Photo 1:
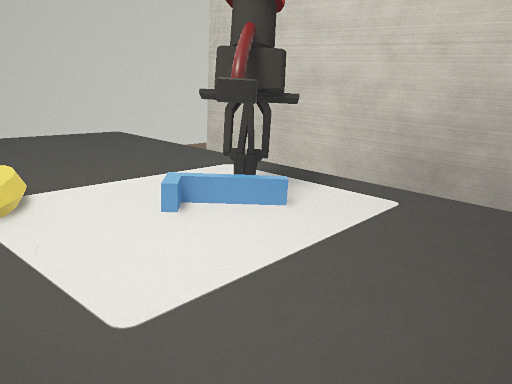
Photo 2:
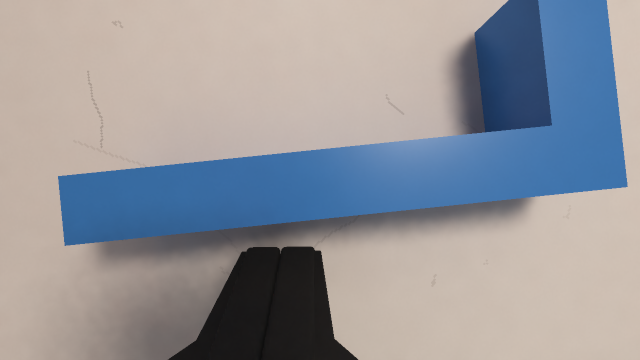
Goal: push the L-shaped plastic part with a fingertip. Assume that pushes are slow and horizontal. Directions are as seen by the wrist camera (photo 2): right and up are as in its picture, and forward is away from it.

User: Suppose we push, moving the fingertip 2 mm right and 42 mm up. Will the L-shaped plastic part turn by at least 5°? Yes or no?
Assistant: Yes

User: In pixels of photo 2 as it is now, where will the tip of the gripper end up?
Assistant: [289, 129]

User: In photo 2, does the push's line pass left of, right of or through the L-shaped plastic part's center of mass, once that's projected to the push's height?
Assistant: Left of it

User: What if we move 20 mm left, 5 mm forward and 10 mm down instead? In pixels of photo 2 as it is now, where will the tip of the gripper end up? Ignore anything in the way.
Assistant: [218, 308]

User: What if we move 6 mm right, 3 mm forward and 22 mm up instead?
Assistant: [306, 200]

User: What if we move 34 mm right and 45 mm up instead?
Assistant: [406, 116]

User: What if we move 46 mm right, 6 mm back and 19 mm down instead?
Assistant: [455, 359]
